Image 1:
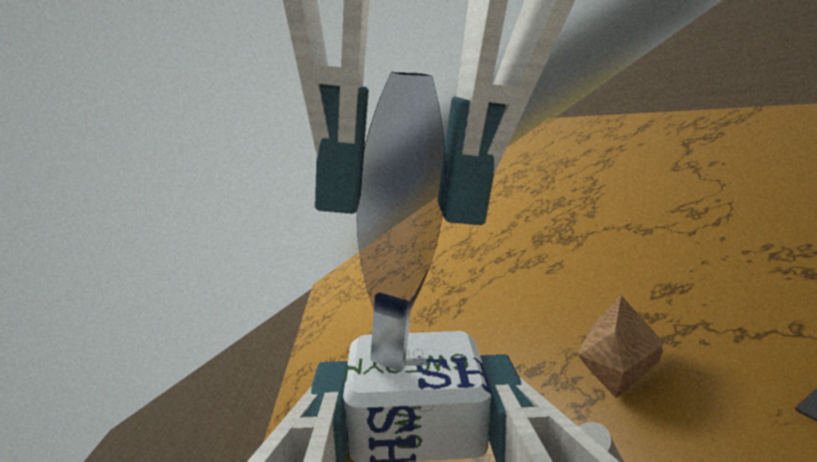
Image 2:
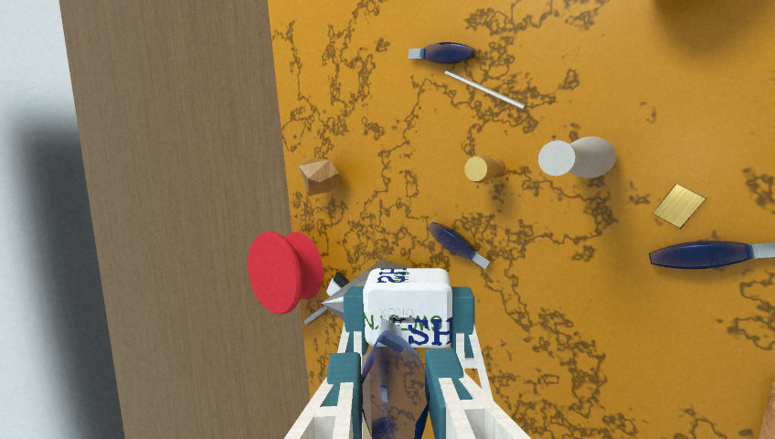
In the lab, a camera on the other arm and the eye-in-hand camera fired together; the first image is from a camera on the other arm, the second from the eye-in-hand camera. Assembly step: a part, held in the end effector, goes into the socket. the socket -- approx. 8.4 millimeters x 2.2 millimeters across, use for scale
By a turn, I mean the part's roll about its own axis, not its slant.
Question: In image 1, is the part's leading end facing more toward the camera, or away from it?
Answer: away

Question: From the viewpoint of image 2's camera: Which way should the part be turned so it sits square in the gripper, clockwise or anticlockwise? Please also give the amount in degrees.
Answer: 29° anticlockwise
